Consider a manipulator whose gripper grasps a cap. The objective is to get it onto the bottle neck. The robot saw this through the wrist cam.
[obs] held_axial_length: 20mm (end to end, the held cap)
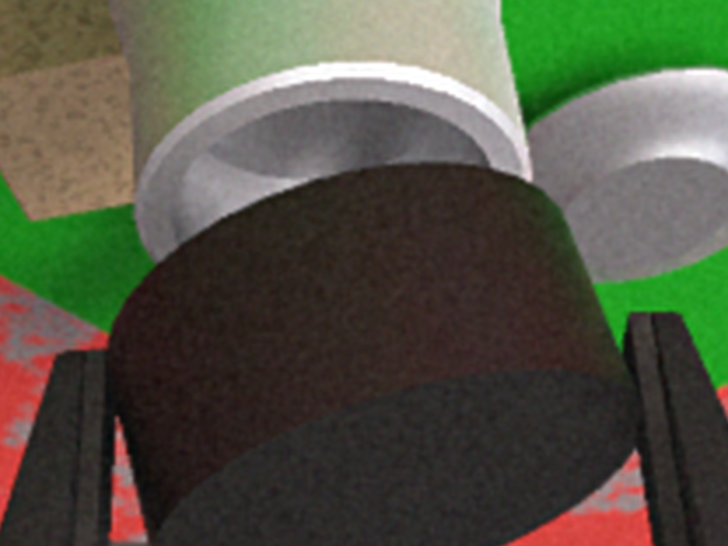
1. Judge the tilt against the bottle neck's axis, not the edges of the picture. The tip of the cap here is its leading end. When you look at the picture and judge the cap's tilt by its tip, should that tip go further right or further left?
The tip should go further right.
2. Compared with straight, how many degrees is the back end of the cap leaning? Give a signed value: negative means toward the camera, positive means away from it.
+3.8°
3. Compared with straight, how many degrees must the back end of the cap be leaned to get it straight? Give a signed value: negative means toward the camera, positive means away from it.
-3.8°
